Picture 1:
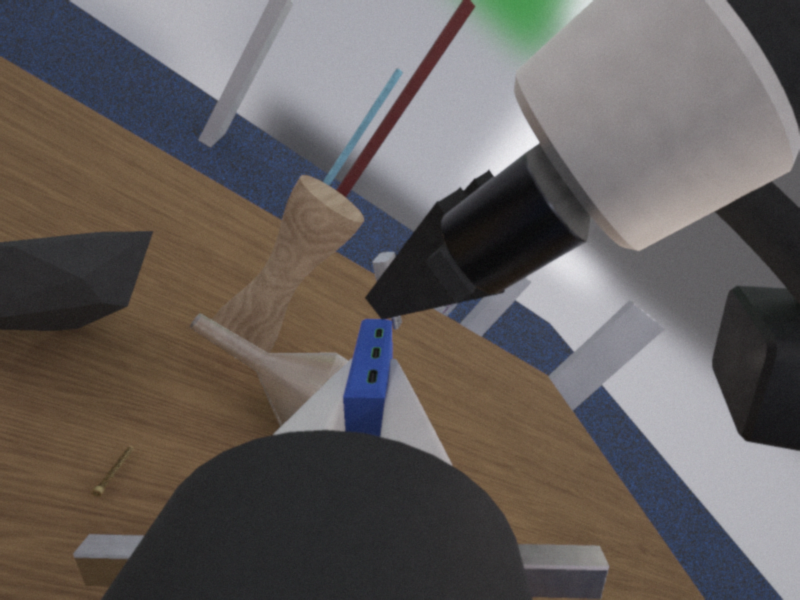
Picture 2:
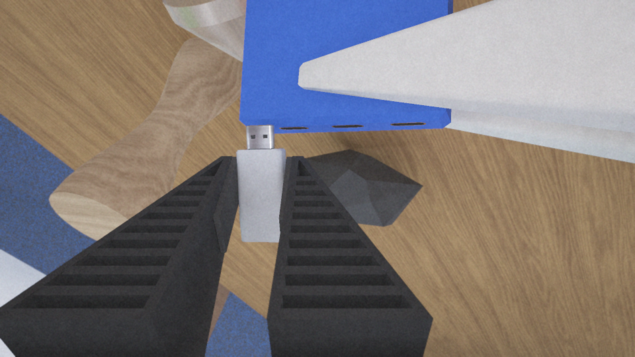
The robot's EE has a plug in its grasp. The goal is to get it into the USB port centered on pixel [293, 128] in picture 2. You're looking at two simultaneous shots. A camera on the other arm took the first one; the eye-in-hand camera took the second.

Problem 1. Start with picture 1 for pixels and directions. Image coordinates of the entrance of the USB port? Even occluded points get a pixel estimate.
(379, 333)
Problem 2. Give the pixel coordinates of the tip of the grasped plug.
(397, 325)
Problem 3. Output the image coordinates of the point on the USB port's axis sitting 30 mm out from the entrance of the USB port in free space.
(377, 269)
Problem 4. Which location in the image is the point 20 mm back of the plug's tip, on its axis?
(389, 285)
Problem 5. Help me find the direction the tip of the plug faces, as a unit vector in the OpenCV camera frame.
[0.18, 0.90, 0.39]
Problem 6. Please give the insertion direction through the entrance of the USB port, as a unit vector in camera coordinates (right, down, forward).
[0.00, 0.92, 0.40]
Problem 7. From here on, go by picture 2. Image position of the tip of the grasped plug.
(260, 125)
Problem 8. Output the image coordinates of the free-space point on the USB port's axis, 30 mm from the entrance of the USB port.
(288, 228)
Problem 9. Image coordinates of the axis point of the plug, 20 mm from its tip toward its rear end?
(263, 193)
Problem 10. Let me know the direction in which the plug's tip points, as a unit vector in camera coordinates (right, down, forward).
[-0.03, -1.00, -0.08]
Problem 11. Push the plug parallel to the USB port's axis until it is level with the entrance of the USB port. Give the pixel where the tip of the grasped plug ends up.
(260, 123)
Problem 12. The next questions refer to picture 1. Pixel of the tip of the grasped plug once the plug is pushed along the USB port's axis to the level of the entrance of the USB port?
(397, 326)
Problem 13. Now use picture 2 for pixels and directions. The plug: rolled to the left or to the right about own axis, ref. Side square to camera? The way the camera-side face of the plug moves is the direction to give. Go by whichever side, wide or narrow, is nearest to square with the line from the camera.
left
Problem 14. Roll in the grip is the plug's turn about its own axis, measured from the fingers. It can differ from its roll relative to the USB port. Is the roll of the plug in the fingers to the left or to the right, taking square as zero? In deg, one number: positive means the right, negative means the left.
-9
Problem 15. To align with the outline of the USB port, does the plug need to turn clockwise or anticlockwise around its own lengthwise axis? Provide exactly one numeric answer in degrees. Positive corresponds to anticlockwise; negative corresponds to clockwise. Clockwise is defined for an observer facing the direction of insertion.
13
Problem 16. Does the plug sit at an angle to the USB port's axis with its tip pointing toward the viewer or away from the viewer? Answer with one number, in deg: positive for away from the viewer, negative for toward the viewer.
-9
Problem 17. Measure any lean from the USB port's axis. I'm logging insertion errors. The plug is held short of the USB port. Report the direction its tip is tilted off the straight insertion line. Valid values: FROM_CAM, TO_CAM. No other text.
TO_CAM
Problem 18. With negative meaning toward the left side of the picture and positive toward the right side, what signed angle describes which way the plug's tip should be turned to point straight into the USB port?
+5°
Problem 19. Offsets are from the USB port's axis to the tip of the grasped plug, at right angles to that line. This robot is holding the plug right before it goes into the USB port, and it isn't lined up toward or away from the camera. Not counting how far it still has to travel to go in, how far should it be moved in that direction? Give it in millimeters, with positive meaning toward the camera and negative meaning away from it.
-3.8 mm
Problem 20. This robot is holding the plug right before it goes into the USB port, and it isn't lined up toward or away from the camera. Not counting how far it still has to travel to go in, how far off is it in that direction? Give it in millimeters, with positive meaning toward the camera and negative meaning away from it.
+3.8 mm
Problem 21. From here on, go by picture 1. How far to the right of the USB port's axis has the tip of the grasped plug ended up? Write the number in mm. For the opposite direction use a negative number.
8.6
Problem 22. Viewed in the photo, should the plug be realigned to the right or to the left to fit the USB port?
Left
